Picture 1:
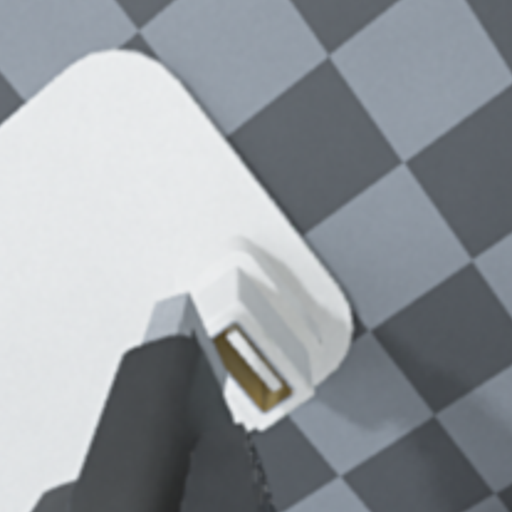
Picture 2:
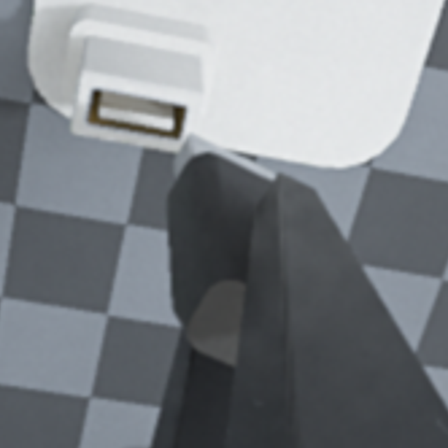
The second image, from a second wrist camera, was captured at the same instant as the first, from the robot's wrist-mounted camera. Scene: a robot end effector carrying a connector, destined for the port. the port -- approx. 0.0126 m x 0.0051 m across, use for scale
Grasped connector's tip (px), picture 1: [192, 339]
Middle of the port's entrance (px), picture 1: [249, 368]
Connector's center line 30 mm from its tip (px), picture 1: [152, 492]
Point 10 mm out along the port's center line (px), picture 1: [250, 404]
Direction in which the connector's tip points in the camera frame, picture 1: [0.11, -0.55, 0.83]
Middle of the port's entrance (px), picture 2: [137, 114]
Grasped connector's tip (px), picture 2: [223, 167]
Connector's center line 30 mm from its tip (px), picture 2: [242, 269]
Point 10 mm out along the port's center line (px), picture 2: [135, 148]
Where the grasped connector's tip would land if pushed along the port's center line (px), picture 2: [220, 129]
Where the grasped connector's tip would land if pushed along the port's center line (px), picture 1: [194, 304]
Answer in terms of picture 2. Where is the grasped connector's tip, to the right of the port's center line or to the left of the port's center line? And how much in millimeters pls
Right, 11 mm
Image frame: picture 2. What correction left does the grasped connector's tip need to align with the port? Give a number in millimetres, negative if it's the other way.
11
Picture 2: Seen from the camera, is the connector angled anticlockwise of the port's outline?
No
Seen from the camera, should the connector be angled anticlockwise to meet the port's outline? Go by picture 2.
Yes
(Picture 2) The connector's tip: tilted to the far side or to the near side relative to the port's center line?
Far side
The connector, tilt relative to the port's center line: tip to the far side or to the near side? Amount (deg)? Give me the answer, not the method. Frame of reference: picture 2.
Far side, 7 degrees
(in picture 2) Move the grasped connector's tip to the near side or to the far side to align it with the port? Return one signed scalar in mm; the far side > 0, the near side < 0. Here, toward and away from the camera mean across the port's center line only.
-2
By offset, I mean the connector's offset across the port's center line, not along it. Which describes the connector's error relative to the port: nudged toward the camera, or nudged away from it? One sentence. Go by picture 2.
It's nudged away from the camera.
